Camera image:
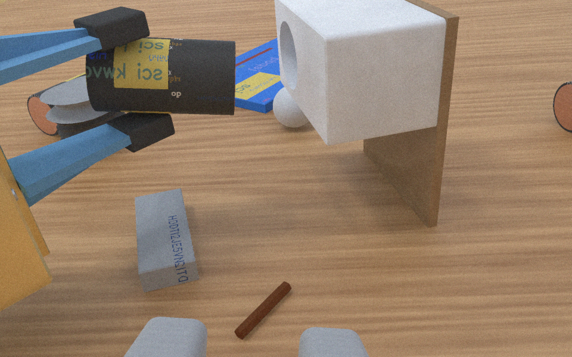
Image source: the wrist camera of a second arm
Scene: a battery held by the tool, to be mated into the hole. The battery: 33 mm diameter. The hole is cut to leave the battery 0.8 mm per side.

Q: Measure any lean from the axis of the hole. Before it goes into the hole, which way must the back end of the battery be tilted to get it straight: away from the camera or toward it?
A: The back end must be tilted 6° toward the camera.
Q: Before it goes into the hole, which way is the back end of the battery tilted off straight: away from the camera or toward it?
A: The back end is tilted 6° away from the camera.
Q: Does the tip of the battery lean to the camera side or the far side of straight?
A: It leans to the camera side, by 6°.
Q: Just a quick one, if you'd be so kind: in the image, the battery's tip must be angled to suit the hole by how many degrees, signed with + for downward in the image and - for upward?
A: -11°
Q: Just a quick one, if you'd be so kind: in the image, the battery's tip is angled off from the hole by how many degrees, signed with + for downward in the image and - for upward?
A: +11°
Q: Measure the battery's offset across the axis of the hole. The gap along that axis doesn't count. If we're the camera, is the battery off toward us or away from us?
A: toward us
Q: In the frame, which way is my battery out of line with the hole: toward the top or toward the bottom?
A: bottom
